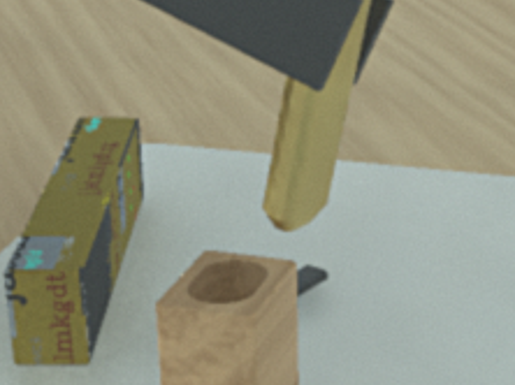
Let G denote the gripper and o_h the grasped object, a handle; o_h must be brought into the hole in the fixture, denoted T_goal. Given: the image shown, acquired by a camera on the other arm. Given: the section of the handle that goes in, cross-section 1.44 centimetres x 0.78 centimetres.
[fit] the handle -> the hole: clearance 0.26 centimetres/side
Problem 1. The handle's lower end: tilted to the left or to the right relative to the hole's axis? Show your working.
Lower end at (291, 221)
20 mm back along its center line: (309, 130)
If it were straight, that would be at (289, 119)
The difference has a component of 19.1 px to the right
At about 5.55 px/mm, that's 19.1 / 5.55 = 3.4 mm
Its rear end leans asin(3.4 / 20) = 10° that way, so its lower end points to the left
Answer: Left
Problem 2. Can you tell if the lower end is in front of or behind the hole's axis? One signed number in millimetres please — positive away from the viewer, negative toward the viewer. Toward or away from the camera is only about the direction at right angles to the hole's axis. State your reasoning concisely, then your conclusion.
Lower end at (291, 221), hole at (228, 281)
Gap along the axis ≈ 10.7 mm
Pushed straight in, it lands at (292, 273)
Its miss has a component of 6.4 px away from the viewer
Scale that way ≈ 2.23 px/mm
Offset = 6.4 / 2.23 = 2.9 mm
Answer: 2.9
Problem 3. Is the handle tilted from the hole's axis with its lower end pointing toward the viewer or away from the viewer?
Away
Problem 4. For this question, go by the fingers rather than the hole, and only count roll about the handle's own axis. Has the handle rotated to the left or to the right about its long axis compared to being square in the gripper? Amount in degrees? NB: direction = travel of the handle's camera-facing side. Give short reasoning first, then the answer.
Across its lower end, its midline runs from (282, 215) to (301, 227)
Square in the fingers, that would run from (280, 217) to (303, 225)
So it's rolled about 20° to the left
Answer: Left, 20°
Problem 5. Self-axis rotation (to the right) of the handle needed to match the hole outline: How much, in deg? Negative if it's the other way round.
23
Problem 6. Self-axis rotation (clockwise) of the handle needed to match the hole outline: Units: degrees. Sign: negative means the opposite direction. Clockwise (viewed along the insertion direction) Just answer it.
-23
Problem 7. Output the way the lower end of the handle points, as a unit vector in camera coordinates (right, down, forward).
[-0.23, 0.79, 0.58]
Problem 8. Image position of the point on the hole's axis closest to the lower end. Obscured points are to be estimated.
(225, 228)
